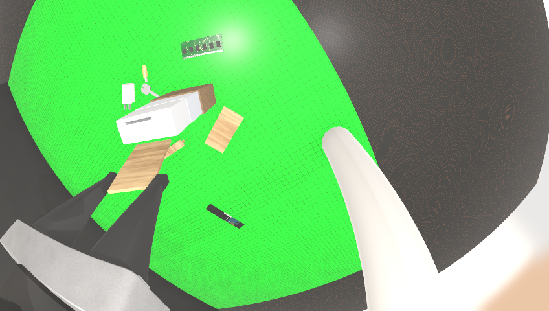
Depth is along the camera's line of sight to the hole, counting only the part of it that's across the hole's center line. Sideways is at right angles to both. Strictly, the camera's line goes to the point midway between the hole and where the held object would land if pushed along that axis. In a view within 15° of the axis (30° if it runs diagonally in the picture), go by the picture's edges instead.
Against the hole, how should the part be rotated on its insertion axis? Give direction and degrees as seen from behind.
Anticlockwise 5°

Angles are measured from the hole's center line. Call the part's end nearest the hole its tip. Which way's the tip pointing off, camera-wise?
Away from the camera.

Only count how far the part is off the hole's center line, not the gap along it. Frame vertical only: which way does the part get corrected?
Toward the top

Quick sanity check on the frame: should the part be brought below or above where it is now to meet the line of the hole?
Above

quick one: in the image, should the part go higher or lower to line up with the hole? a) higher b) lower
a

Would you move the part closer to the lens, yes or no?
No

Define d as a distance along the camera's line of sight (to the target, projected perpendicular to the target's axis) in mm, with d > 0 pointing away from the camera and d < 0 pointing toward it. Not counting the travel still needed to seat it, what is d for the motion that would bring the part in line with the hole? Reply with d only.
14

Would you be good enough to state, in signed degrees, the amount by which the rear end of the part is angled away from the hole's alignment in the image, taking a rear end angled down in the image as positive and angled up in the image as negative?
+8°

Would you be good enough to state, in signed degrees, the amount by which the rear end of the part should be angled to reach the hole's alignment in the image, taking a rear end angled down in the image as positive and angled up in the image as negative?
-8°
